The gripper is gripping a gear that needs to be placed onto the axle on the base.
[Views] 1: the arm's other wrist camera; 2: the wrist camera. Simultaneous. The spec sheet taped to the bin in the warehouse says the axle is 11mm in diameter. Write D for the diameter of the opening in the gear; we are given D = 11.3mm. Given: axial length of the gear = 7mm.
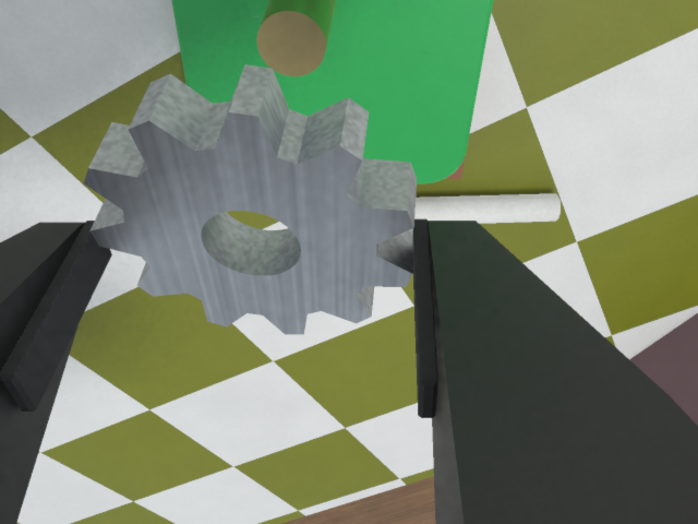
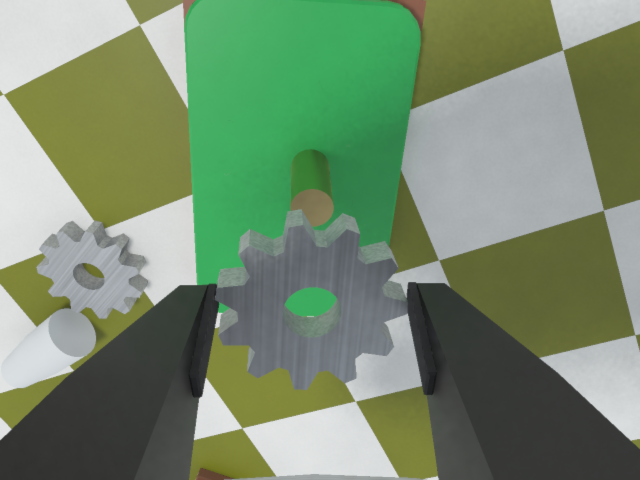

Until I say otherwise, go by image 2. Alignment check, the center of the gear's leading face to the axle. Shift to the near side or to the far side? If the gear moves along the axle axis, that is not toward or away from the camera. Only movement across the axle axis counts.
Far side

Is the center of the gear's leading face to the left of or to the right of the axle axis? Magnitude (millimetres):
Left, 1.3 mm

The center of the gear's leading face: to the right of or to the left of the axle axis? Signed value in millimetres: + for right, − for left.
-1.3

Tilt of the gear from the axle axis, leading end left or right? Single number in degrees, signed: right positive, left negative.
-2.6

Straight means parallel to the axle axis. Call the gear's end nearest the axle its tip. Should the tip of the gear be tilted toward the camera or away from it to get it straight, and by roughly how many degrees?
Toward the camera, 6.4°

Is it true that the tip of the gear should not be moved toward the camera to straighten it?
No
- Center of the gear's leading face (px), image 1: (262, 198)
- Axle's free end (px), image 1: (291, 44)
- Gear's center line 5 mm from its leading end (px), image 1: (254, 230)
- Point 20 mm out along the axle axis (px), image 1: (272, 113)
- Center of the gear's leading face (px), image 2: (309, 293)
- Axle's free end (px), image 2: (312, 208)
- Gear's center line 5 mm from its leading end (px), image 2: (311, 306)
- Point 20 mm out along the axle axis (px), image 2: (314, 251)
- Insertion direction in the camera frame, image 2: [-0.04, -0.53, 0.85]
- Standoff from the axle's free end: 37.2 mm
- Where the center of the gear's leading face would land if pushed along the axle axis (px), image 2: (306, 205)
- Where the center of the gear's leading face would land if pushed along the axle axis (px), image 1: (300, 50)
